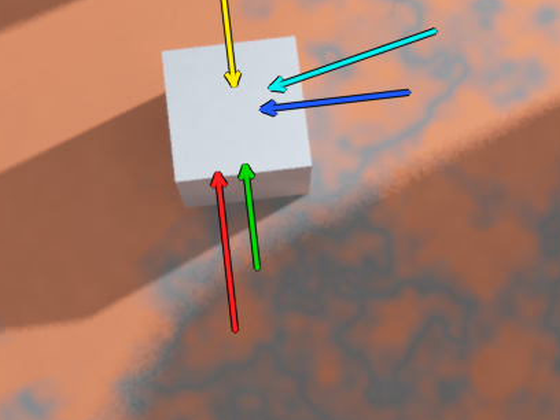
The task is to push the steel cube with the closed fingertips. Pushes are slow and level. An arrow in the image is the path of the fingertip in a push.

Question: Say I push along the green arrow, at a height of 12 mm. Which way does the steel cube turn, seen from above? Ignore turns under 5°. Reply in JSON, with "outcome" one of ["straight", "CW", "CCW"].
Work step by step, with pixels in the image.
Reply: The push goes from (257, 268) to (245, 166).
In the image, it goes mostly up.
The center of mass is at (238, 125).
The push's line passes through the center of mass.
Pushing up, through the center of mass, slides it with almost no turn.
Answer: {"outcome": "straight"}
